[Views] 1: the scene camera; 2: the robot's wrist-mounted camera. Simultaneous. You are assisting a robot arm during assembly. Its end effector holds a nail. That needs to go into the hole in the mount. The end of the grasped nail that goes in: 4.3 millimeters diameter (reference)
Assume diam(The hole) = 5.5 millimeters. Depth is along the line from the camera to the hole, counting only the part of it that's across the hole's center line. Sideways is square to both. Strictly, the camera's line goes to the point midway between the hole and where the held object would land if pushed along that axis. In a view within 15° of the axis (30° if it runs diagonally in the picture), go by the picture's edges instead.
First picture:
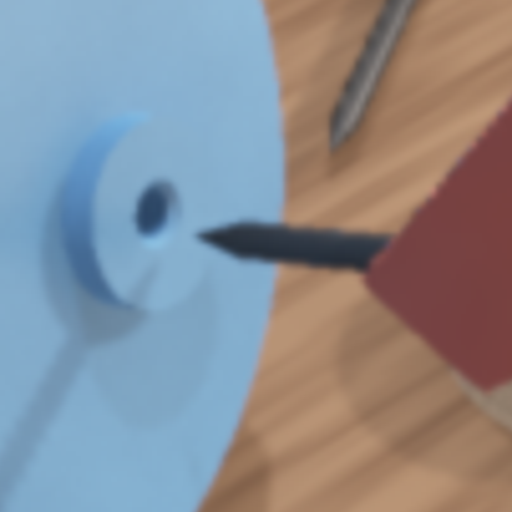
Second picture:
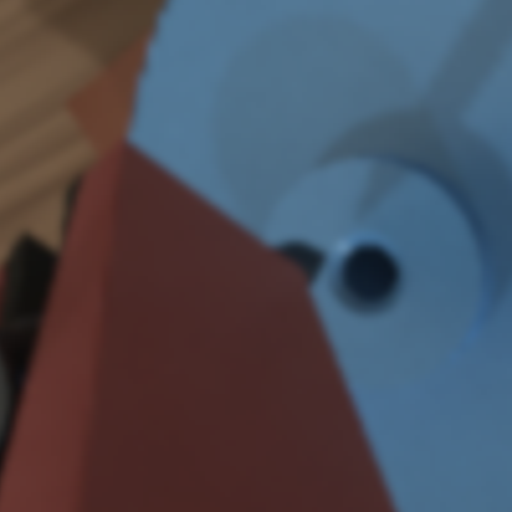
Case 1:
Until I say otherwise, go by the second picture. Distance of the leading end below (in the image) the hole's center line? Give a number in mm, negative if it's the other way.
-2.8
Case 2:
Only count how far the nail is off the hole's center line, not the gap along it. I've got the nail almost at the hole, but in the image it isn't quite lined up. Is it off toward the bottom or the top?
top
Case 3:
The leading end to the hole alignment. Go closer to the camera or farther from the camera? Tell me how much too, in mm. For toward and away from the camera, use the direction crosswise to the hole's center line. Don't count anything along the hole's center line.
1.9 mm closer
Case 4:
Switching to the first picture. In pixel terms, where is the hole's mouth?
[158, 213]
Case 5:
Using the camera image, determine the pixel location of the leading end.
[197, 235]
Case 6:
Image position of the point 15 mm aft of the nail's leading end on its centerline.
[308, 246]
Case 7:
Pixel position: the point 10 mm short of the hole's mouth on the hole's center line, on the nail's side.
[231, 220]
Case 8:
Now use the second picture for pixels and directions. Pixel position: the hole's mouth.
[366, 274]
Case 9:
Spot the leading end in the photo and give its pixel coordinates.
[323, 255]
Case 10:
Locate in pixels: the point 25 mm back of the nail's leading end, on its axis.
[207, 295]
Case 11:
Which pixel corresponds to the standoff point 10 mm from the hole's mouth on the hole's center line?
[328, 289]
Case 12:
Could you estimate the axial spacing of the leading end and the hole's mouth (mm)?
3.3
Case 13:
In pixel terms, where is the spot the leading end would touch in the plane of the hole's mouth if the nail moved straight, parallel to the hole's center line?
[336, 251]
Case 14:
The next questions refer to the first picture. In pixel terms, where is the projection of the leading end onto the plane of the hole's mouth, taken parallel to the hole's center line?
[173, 233]
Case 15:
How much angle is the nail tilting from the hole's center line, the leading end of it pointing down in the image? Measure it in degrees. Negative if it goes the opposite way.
0
